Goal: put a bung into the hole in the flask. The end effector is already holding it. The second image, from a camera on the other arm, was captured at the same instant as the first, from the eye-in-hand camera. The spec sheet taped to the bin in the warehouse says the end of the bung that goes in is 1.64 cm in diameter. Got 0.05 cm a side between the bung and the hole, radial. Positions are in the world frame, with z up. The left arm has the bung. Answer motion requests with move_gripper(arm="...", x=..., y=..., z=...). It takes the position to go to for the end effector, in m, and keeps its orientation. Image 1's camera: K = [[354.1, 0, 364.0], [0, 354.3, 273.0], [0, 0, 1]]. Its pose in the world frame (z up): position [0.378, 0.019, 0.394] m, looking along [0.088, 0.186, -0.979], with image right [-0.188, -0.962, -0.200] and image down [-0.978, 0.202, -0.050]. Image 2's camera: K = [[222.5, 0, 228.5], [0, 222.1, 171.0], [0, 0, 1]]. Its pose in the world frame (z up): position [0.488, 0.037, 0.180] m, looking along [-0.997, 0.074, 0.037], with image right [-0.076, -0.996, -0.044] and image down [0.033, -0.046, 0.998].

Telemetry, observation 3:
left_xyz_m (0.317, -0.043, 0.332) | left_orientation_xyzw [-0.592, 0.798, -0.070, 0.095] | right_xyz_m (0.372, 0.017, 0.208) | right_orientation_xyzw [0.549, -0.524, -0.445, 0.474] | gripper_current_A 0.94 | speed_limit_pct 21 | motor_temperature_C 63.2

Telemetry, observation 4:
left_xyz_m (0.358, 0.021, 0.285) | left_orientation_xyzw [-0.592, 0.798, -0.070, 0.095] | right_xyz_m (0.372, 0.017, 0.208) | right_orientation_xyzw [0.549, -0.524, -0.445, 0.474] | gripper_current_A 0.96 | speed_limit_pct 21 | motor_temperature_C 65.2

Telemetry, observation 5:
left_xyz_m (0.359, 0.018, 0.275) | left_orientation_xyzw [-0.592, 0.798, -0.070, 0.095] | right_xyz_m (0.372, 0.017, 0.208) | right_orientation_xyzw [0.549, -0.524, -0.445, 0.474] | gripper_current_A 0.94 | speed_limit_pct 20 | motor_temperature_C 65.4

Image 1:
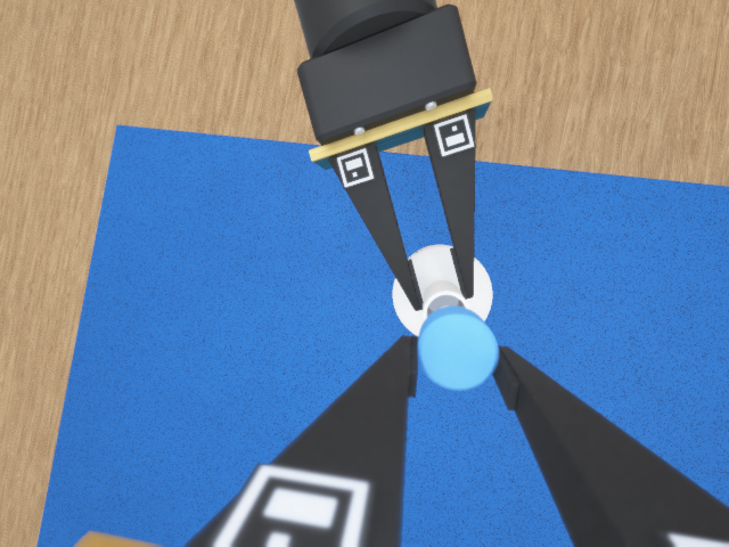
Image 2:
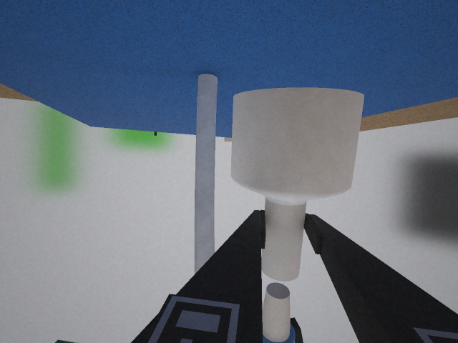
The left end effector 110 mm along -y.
move_gripper(arm="left", x=0.359, y=-0.092, z=0.275)
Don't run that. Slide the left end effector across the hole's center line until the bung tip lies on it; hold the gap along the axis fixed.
move_gripper(arm="left", x=0.359, y=0.018, z=0.275)
